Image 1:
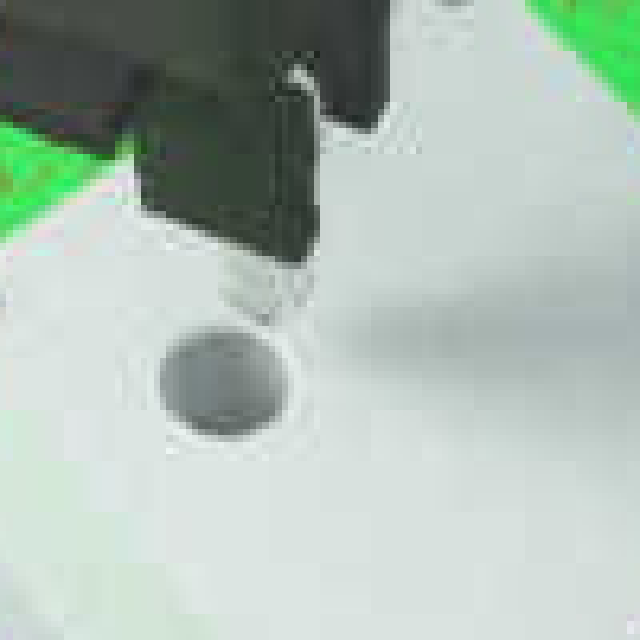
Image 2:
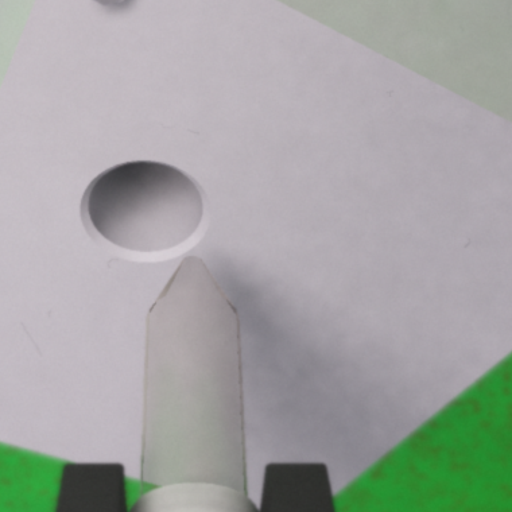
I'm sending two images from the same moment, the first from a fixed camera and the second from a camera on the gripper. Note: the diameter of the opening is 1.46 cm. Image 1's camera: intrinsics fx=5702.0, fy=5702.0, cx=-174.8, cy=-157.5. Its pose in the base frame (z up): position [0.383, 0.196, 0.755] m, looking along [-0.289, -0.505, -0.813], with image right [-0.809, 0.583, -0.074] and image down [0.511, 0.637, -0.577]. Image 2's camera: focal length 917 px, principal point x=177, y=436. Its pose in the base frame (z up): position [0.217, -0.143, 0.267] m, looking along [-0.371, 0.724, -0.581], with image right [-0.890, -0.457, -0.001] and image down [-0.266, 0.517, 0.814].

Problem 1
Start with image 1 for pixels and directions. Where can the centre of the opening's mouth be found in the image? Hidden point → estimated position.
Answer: x=229, y=379
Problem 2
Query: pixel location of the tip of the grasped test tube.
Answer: x=267, y=317
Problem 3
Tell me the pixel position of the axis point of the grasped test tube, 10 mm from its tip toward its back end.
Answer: x=265, y=273
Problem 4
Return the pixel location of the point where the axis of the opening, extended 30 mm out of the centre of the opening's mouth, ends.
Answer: x=224, y=244
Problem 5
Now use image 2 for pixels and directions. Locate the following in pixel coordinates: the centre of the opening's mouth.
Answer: x=145, y=214
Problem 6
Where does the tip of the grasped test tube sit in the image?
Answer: x=192, y=263
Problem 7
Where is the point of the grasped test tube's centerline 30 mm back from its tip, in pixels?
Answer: x=193, y=464
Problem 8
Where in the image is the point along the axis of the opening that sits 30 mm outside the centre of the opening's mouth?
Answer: x=139, y=402
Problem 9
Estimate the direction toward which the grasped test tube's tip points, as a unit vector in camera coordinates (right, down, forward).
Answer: [0.00, -0.81, 0.58]
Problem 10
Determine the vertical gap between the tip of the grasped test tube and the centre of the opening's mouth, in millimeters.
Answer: 6.5 mm
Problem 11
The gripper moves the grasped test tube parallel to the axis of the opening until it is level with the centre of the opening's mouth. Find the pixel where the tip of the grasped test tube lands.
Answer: x=191, y=228
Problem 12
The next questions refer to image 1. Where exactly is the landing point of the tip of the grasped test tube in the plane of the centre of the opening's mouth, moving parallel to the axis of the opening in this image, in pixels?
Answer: x=268, y=346
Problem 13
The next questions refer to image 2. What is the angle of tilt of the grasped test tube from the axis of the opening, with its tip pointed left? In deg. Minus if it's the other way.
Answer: 0
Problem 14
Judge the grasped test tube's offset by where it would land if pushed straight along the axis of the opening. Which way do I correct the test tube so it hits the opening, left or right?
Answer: left
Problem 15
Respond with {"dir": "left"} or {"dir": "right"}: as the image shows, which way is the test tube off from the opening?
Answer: {"dir": "right"}
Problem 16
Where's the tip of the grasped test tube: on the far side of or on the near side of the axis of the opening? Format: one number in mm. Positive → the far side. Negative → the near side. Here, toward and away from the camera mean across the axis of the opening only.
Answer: 2.2
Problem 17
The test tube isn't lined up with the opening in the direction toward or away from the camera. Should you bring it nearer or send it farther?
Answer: Nearer
